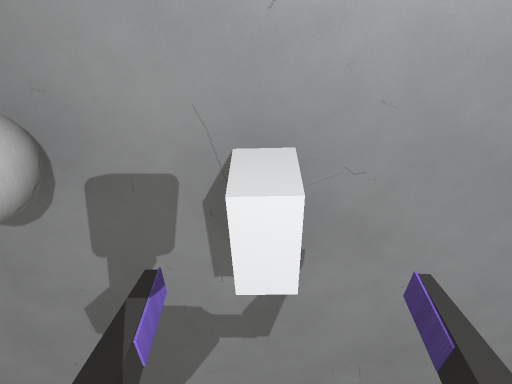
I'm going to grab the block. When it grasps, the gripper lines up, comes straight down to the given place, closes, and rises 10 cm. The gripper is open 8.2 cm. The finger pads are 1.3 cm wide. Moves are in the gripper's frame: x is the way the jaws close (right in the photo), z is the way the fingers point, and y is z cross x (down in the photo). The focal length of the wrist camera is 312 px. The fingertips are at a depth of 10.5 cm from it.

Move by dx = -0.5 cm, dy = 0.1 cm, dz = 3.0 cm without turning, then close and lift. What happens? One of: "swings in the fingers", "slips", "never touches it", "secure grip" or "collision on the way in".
secure grip

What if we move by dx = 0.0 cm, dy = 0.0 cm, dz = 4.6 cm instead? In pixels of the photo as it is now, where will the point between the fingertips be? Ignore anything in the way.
(279, 199)

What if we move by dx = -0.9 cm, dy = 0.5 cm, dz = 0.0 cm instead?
(258, 290)

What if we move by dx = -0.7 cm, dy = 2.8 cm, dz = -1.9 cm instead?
(263, 379)

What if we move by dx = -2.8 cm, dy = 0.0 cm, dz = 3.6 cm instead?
(216, 213)

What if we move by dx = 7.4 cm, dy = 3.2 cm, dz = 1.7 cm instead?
(447, 300)
